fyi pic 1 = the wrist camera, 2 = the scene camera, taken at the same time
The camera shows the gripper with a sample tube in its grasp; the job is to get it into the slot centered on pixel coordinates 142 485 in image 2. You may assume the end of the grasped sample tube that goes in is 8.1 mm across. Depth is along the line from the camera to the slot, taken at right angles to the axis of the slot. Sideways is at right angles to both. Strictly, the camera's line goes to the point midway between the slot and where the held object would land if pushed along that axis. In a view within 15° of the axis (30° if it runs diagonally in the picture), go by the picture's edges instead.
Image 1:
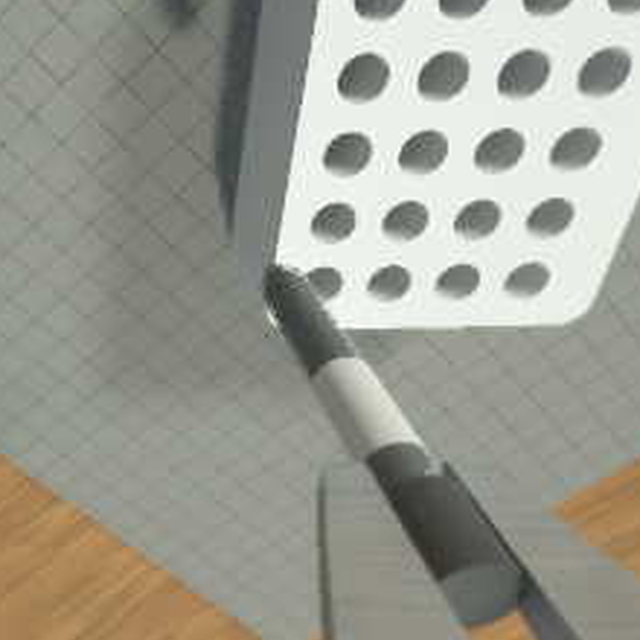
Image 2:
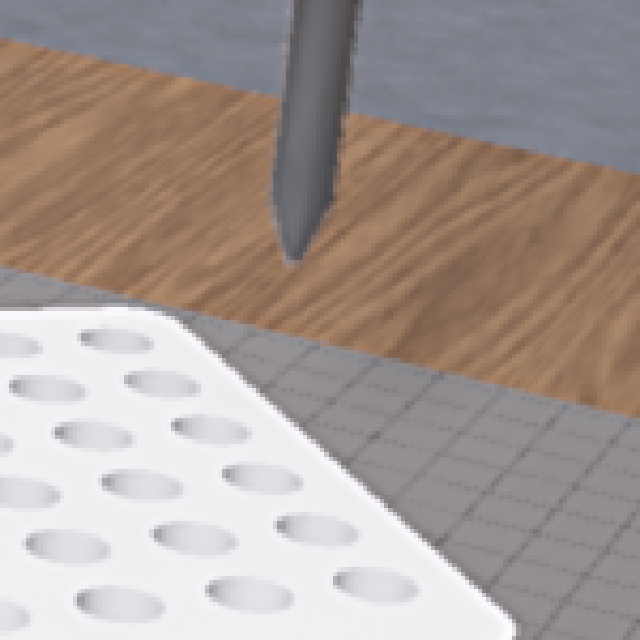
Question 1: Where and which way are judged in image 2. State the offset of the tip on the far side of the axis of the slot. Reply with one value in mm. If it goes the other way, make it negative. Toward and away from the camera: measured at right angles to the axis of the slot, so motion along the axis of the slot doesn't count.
+40.0

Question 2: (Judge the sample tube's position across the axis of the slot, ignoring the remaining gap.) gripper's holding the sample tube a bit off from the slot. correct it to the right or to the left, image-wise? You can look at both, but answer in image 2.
to the left

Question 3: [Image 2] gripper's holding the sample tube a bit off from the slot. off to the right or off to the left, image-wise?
to the right
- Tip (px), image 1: (271, 266)
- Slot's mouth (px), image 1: (443, 77)
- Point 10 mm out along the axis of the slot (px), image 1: (474, 92)
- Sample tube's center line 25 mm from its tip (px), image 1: (319, 345)
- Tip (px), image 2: (292, 264)
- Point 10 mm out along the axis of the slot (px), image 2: (152, 397)
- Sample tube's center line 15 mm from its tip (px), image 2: (308, 139)
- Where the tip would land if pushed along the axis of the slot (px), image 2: (278, 372)
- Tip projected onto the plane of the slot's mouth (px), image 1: (251, 234)

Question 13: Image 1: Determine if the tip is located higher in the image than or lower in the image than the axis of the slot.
Lower

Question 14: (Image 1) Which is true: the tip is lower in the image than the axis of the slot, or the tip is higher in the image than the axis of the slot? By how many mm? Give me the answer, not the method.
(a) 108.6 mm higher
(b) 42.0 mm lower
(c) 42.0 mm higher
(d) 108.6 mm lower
b
